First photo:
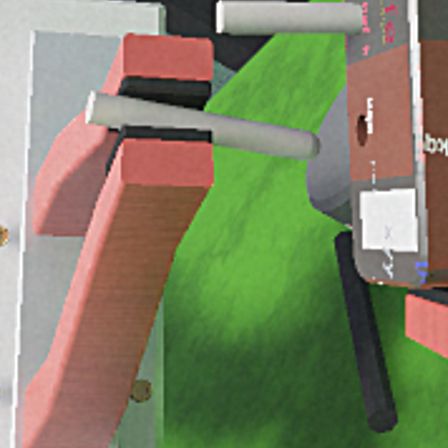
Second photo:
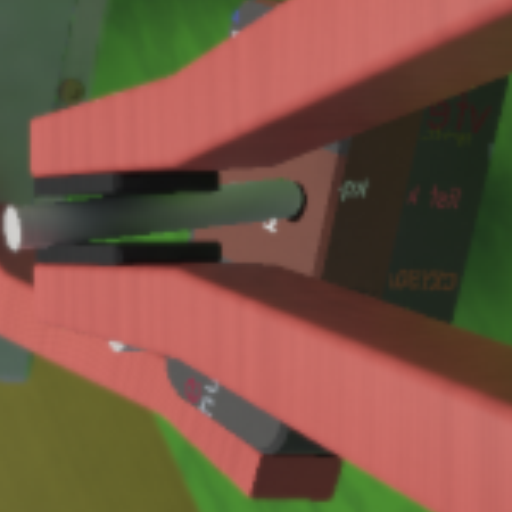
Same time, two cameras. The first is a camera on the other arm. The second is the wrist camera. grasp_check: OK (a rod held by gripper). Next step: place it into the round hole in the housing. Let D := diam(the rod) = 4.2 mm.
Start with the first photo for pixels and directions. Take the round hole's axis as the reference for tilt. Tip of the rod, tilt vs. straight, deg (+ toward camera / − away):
-4°
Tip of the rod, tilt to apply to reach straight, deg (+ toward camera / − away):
4°
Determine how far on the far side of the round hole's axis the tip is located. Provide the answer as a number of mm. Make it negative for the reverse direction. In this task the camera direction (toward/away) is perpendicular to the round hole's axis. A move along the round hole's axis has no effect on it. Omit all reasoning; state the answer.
6.1
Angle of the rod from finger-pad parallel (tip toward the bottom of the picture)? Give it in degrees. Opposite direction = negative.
5
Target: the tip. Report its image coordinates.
(319, 148)
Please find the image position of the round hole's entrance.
(362, 130)
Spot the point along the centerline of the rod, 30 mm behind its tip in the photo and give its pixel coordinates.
(102, 109)
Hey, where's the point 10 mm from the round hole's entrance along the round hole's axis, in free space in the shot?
(290, 132)
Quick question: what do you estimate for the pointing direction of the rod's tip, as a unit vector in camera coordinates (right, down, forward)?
[0.90, 0.18, 0.40]
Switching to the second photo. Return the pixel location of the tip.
(298, 196)
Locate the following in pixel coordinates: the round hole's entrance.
(294, 202)
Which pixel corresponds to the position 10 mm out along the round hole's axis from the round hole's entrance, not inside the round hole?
(216, 196)
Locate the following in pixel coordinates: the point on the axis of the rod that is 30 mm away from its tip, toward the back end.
(27, 227)
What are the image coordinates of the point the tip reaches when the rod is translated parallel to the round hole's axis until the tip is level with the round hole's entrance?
(331, 199)
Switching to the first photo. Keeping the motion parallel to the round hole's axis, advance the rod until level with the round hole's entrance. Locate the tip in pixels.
(347, 147)
